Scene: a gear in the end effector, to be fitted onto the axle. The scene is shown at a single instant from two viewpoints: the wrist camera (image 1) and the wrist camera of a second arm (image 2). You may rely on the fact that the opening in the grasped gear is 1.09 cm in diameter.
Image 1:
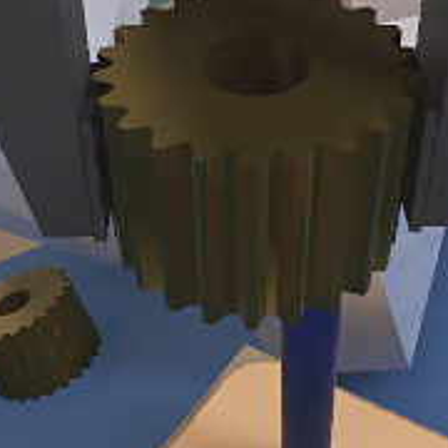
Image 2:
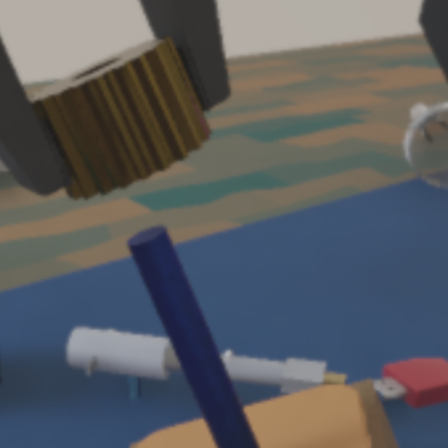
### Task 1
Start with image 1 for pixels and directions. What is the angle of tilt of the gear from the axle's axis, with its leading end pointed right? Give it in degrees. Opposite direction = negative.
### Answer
-2
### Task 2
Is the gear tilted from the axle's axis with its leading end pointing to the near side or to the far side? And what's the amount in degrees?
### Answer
0°
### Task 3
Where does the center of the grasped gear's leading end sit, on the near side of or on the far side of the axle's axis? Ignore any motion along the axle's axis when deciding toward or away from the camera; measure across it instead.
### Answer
near side
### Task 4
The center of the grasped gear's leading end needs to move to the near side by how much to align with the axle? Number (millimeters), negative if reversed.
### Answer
-9.0
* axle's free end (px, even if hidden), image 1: (312, 244)
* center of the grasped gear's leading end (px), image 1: (254, 225)
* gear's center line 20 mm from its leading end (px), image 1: (255, 72)
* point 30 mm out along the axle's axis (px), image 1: (320, 34)
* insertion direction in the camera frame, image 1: [0.06, 0.67, 0.74]
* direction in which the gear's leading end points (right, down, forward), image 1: [0.03, 0.67, 0.74]
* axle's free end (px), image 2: (146, 235)
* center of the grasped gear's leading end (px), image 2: (139, 163)
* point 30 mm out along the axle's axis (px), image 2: (84, 92)
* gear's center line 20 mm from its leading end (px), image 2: (98, 73)
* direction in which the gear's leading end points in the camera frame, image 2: [0.41, 0.89, 0.20]
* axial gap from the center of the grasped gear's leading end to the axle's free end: 11.4 mm
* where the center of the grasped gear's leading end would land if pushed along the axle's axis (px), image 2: (160, 213)
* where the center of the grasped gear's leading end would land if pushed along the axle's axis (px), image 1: (256, 294)
